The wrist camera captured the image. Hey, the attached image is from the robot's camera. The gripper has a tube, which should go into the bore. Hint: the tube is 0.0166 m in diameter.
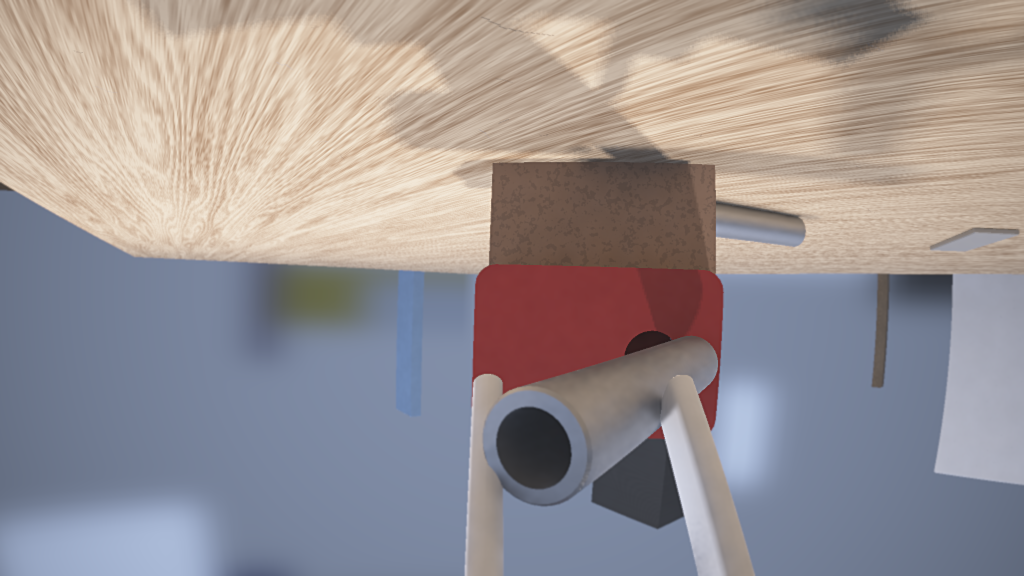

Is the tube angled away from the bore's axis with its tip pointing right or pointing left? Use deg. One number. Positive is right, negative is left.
+20
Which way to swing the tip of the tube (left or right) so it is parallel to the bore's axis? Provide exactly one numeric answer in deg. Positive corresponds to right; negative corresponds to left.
-20
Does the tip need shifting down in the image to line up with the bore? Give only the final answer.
No
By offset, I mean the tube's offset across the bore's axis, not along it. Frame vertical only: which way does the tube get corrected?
Toward the top
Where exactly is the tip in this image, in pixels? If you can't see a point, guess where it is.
(690, 363)
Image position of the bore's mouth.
(651, 358)
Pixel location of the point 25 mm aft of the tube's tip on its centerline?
(669, 375)
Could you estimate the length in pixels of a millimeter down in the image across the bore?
3.3
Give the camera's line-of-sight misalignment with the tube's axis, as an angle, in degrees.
14
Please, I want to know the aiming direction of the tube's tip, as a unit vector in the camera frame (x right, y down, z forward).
[0.53, 0.01, 0.85]
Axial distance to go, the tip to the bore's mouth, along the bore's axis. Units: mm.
Unclear from nearly end-on: probably 1 to 18 mm. A side view would settle it.
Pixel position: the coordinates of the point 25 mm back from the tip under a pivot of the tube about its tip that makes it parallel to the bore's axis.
(703, 376)
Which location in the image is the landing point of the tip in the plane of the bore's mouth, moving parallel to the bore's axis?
(688, 361)
